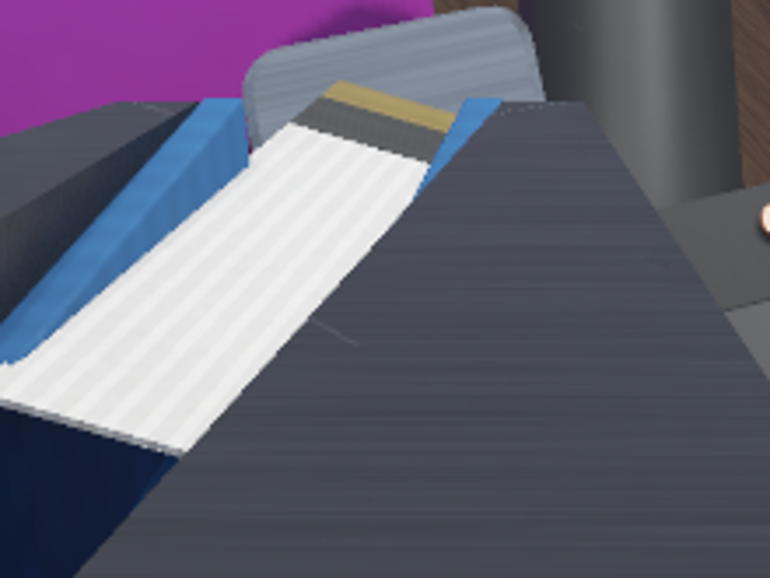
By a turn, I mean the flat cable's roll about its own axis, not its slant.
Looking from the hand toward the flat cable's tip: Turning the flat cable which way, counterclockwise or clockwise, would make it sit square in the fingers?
counterclockwise
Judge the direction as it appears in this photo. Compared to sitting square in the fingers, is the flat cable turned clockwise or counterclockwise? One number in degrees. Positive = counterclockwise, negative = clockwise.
-17
